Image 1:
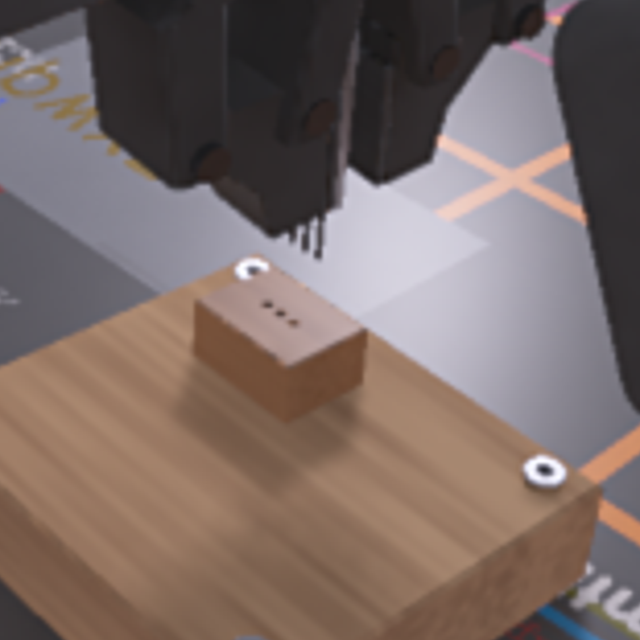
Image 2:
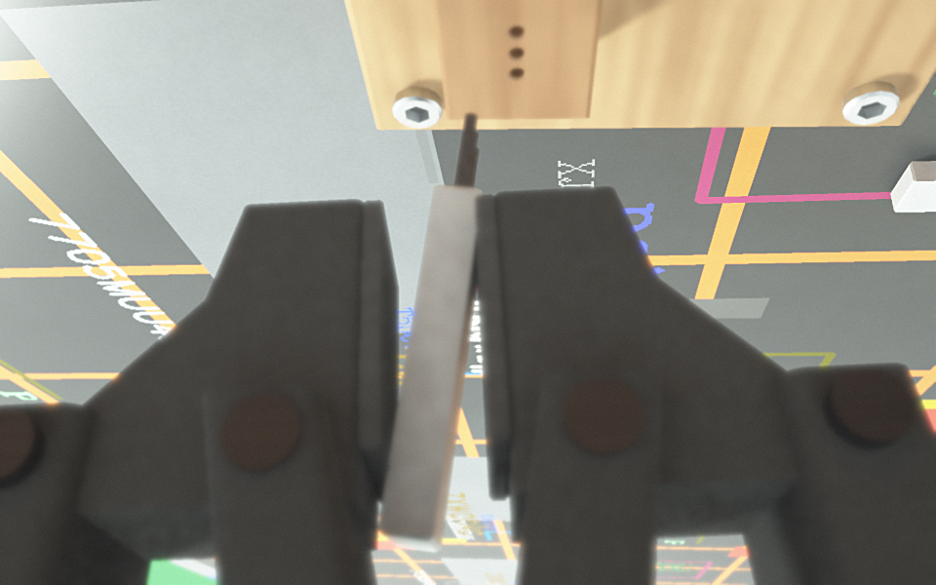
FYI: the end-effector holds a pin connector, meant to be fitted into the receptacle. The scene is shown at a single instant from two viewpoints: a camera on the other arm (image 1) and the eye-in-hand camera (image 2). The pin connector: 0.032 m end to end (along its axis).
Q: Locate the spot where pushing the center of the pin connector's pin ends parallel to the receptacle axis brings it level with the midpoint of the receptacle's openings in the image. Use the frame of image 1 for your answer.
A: (301, 303)
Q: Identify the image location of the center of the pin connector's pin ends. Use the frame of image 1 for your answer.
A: (304, 250)
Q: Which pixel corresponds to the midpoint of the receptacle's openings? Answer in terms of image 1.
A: (280, 313)
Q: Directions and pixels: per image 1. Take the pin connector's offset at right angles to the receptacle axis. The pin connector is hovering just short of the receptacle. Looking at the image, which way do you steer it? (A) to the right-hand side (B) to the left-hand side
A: B
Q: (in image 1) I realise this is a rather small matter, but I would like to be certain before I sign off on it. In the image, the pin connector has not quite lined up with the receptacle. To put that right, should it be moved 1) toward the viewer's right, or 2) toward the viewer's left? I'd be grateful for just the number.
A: 2
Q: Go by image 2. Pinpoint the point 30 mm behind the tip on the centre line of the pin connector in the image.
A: (416, 508)
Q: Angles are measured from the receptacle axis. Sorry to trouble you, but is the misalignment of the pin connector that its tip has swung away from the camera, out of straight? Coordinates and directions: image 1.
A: No
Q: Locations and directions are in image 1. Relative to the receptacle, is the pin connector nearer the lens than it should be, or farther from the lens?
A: Farther
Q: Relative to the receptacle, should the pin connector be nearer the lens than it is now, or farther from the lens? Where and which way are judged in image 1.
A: Nearer
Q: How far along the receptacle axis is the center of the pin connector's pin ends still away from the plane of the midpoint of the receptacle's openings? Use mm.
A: 8.3 mm
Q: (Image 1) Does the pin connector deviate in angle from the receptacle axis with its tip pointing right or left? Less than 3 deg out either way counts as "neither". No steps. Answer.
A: neither
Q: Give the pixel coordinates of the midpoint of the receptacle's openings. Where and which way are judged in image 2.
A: (517, 54)
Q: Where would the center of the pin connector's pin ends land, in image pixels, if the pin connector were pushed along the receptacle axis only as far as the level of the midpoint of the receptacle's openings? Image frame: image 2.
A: (475, 54)
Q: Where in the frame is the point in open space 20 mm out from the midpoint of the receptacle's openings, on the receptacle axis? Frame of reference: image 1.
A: (288, 181)
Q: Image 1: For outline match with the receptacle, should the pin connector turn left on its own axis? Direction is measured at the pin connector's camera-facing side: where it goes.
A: no
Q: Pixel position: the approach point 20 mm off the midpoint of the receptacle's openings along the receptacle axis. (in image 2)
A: (514, 260)
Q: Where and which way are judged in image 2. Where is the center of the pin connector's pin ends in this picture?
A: (472, 133)
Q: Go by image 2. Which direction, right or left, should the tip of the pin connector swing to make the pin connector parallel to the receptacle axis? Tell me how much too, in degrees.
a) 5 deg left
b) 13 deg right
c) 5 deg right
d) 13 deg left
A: a
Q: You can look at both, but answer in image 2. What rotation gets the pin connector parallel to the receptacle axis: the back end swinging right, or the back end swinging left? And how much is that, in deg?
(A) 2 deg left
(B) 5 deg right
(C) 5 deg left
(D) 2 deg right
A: B
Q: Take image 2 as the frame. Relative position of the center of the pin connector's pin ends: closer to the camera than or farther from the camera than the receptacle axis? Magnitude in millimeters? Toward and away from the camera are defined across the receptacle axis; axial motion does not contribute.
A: farther, 0.1 mm
